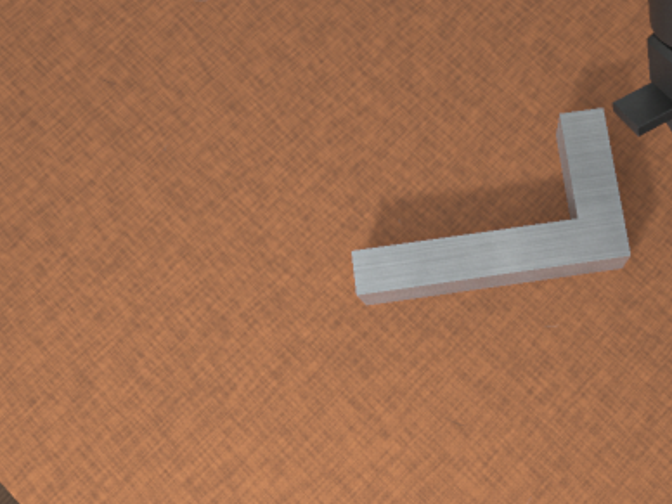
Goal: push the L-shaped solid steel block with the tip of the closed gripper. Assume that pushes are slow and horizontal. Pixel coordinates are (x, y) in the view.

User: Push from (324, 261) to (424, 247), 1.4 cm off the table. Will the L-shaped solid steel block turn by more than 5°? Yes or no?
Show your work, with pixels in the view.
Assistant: In the view, it goes mostly right.
The center of mass is at (520, 233).
The push's line passes through the center of mass.
Pushing right, through the center of mass, slides it with almost no turn.
Answer: No
